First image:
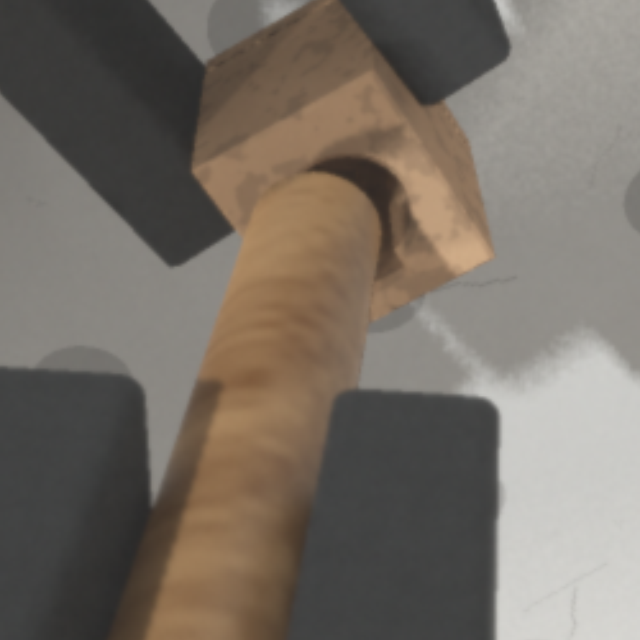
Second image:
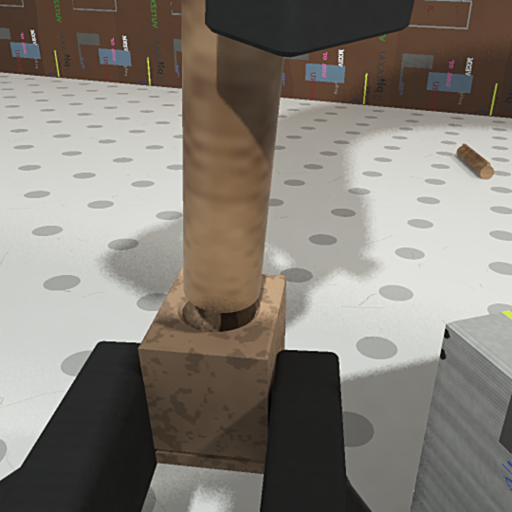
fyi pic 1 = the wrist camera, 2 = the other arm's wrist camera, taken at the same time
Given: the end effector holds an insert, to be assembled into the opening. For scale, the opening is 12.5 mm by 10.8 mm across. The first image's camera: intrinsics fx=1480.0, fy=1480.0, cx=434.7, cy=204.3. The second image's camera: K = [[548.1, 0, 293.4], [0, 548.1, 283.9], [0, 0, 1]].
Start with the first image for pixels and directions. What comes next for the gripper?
Tilt the insert's tail end 7 deg right, pivoting on its tip. Move the insert 2.6 mm right and 1.9 mm farther from the camera. Then guide it straight in.

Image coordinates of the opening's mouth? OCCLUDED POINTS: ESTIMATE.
(347, 217)

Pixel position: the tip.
(315, 230)

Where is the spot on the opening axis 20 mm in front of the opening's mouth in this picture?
(355, 352)

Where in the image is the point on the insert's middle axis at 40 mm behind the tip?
(229, 574)

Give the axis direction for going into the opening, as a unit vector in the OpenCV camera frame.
[-0.08, -0.48, 0.87]

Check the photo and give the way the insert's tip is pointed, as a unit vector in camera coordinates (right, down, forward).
[0.05, -0.46, 0.88]

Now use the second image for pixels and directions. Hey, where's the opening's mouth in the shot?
(219, 306)

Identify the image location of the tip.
(222, 287)

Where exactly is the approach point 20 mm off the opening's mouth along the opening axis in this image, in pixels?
(211, 177)

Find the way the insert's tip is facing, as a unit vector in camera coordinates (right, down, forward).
[-0.12, 0.78, 0.61]

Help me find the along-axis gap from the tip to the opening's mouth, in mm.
5.4 mm

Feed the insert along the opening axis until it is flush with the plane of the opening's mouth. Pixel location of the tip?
(223, 319)

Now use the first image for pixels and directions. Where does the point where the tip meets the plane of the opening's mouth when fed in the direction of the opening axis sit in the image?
(315, 198)

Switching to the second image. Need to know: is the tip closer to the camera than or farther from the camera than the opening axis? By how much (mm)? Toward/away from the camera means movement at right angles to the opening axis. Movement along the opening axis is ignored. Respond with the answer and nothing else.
Closer, 3.2 mm

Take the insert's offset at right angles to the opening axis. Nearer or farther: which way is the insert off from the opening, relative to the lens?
Nearer

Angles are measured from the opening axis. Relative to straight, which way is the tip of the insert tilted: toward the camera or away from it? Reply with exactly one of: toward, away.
away
